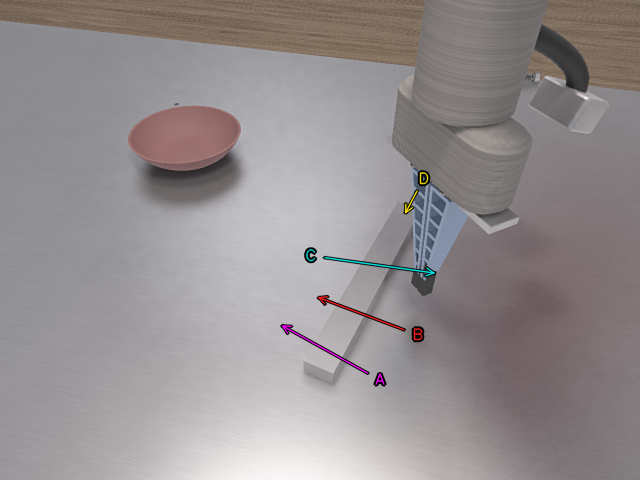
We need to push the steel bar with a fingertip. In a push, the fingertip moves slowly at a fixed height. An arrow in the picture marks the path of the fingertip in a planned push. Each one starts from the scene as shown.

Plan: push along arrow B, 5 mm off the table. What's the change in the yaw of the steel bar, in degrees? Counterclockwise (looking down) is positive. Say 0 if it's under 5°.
-27

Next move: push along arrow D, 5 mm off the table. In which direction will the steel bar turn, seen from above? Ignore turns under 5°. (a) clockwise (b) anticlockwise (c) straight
c
